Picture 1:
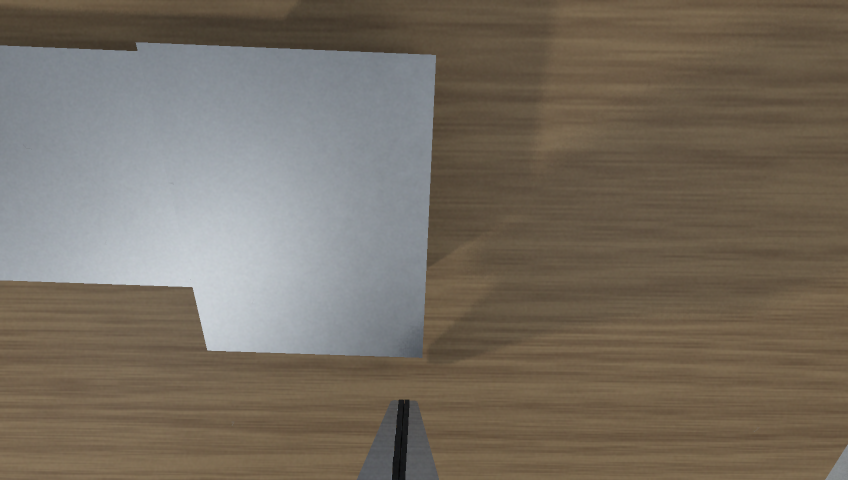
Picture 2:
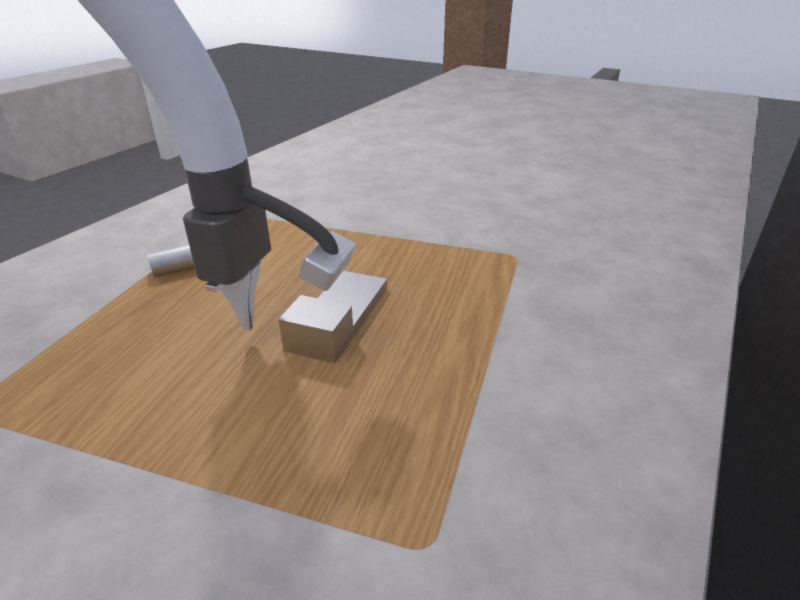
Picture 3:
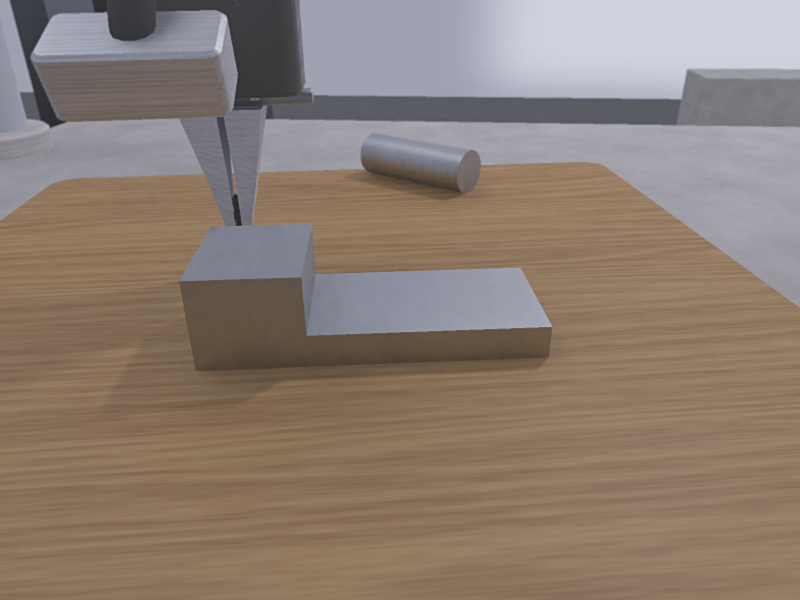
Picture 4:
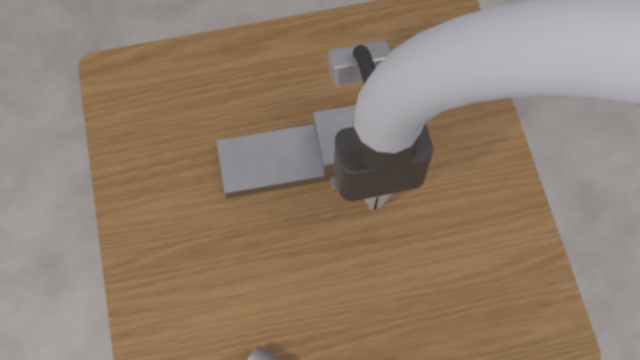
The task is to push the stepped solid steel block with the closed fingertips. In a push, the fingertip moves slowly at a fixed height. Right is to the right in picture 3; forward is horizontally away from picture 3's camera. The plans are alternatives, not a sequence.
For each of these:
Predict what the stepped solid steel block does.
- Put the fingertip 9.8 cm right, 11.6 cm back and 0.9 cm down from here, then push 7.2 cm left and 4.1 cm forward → It slides, and turns clockwise by about 15° (seen from above).
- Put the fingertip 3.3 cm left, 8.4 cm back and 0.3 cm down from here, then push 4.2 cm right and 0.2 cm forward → It slides along with almost no turn.
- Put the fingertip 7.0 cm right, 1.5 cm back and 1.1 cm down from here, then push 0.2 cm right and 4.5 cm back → It slides, and turns clockwise by about 15° (seen from above).
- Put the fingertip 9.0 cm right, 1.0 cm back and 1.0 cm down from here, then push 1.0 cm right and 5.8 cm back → It slides, and turns clockwise by about 25° (seen from above).
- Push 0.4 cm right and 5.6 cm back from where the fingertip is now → It slides, and turns counterclockwise by about 10° (seen from above).
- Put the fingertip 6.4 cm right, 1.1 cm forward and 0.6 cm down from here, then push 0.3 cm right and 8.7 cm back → It slides, and turns clockwise by about 20° (seen from above).
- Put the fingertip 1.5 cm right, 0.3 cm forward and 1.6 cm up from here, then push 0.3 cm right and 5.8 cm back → It slides, and turns counterclockwise by about 10° (seen from above).
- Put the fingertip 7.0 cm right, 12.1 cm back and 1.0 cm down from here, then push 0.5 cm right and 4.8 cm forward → It slides, and turns counterclockwise by about 20° (seen from above).
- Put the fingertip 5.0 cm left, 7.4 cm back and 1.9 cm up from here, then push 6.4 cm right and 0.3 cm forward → It slides along with almost no turn.
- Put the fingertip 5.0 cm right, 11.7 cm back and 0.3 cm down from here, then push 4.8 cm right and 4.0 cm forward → It slides, and turns counterclockwise by about 15° (seen from above).
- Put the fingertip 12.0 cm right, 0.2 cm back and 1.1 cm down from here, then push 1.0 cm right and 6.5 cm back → It slides, and turns clockwise by about 20° (seen from above).
